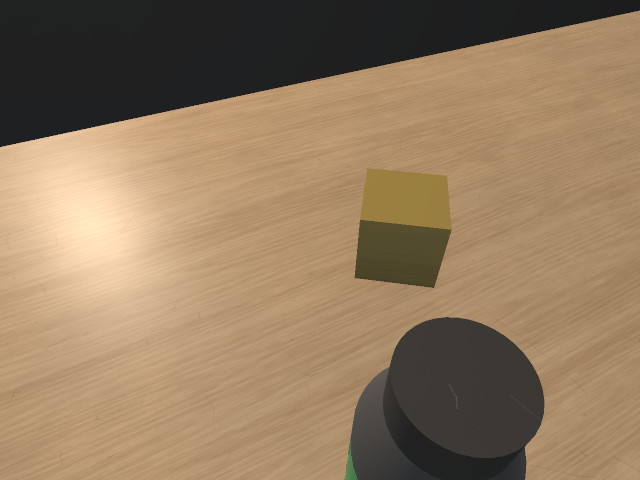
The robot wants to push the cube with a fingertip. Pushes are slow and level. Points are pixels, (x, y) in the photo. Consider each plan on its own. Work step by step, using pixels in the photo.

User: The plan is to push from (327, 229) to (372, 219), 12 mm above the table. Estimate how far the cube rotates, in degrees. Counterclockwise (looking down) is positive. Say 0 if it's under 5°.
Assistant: Center of mass: (400, 227)
Looking along the push, its line passes 17 mm left of the center of mass.
Pushing on the left turns it clockwise.
Answer: -16

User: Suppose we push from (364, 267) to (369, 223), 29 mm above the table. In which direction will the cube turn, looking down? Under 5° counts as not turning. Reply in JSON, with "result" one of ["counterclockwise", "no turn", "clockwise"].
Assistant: Center of mass: (400, 227)
Looking along the push, its line passes 15 mm left of the center of mass.
Pushing on the left turns it clockwise.
Answer: {"result": "clockwise"}
